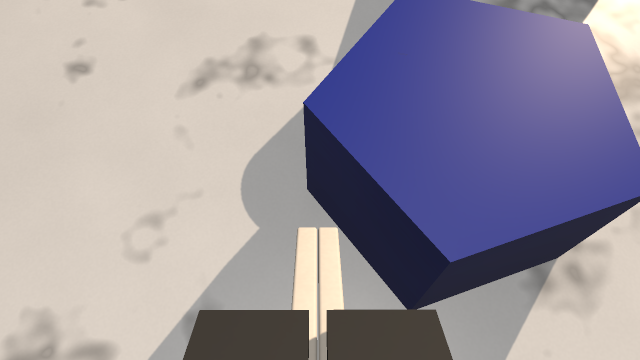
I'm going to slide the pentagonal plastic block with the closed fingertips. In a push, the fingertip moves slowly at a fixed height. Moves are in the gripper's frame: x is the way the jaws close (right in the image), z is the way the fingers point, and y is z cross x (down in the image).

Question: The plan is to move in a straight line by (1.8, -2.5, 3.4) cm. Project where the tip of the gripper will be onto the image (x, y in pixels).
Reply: (394, 82)

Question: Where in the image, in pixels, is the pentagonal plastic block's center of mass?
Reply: (453, 150)

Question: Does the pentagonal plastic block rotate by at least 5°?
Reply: Yes.

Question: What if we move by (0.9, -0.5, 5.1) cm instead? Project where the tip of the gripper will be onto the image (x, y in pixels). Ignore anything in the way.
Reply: (349, 137)

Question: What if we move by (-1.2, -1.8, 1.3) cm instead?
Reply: (256, 144)
